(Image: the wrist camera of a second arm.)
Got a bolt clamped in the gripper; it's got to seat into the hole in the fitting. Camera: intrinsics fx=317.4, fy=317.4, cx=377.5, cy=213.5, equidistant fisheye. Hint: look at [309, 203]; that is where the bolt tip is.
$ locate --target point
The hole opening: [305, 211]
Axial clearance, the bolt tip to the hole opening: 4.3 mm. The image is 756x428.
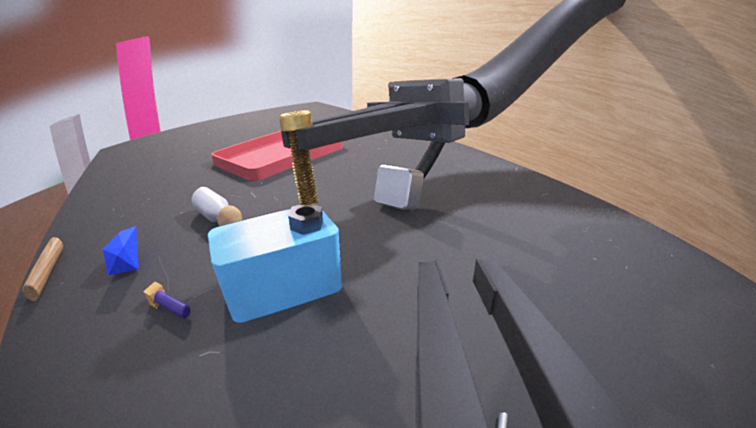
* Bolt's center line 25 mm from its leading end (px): [302, 164]
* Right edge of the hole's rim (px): [315, 210]
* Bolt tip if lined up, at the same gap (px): [304, 205]
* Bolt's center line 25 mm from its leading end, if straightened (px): [305, 165]
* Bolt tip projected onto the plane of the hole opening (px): [309, 209]
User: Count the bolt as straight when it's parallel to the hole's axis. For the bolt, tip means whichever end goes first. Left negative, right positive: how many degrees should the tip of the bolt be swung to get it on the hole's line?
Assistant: -5°
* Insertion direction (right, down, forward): [-0.02, 0.87, 0.49]
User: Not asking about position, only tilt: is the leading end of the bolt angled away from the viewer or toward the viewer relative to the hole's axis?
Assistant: Toward
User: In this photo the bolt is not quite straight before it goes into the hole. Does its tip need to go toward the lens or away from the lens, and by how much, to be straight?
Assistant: Away from the lens, 6°
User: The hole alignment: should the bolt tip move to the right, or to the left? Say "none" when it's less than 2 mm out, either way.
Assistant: Left
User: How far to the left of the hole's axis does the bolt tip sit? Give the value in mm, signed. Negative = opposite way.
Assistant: -3.0
